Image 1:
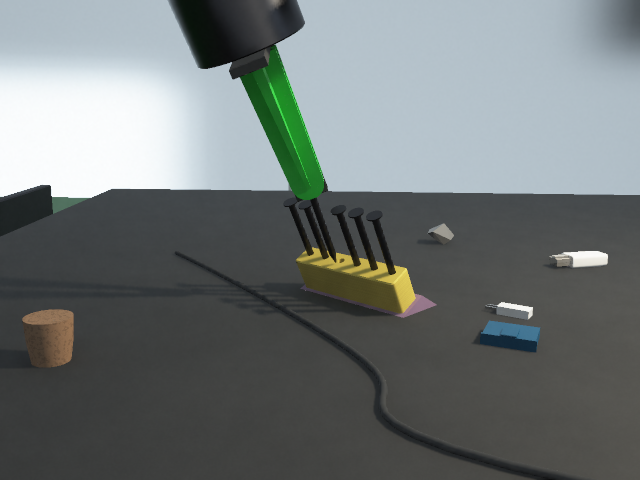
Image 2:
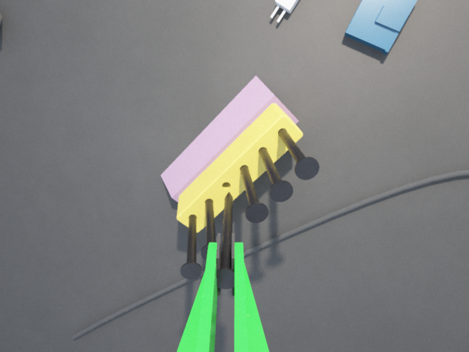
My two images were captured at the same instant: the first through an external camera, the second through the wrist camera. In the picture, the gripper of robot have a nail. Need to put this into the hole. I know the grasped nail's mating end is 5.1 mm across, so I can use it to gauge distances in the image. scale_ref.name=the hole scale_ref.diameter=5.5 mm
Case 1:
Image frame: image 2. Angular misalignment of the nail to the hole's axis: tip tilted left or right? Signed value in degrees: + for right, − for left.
6

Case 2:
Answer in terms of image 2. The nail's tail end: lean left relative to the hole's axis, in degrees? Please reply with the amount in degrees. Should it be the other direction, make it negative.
6

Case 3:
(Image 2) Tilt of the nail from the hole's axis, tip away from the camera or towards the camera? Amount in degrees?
away, 1°

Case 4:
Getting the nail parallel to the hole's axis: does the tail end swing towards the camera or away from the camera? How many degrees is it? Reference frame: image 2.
away, 1°

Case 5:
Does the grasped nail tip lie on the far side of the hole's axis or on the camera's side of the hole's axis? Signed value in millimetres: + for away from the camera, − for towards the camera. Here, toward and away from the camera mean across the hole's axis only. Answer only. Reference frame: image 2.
4.3

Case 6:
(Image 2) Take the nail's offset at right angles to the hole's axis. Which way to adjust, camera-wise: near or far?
Near.
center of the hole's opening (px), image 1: [341, 260]
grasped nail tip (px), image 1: [335, 262]
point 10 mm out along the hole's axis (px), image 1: [337, 250]
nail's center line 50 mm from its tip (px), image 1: [315, 203]
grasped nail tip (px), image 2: [229, 192]
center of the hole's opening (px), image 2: [226, 185]
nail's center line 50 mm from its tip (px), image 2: [227, 242]
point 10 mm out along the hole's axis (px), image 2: [227, 193]
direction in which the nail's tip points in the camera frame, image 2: [0.01, -0.46, 0.89]
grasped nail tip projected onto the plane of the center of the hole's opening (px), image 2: [229, 191]
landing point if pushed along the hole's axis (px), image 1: [336, 263]
